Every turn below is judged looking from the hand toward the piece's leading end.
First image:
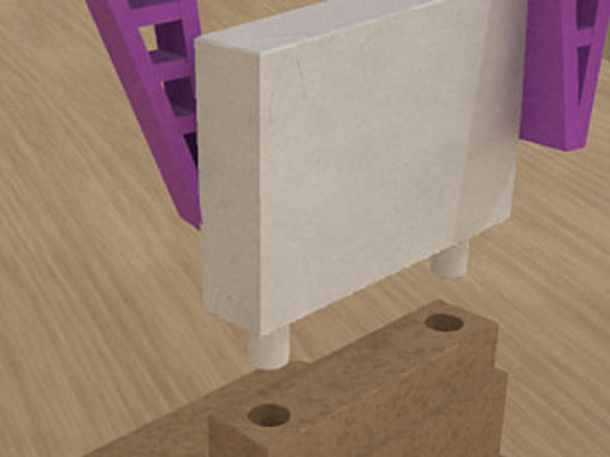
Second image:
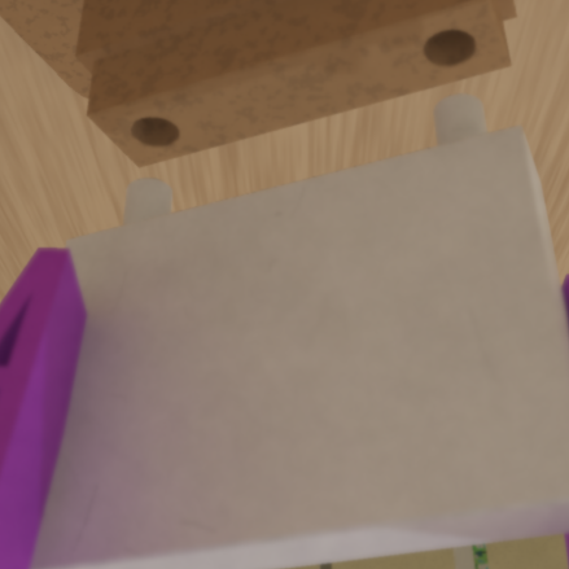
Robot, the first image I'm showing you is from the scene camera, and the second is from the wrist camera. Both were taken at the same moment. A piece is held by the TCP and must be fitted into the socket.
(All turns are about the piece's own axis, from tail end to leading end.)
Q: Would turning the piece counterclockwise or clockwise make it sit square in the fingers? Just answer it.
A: clockwise
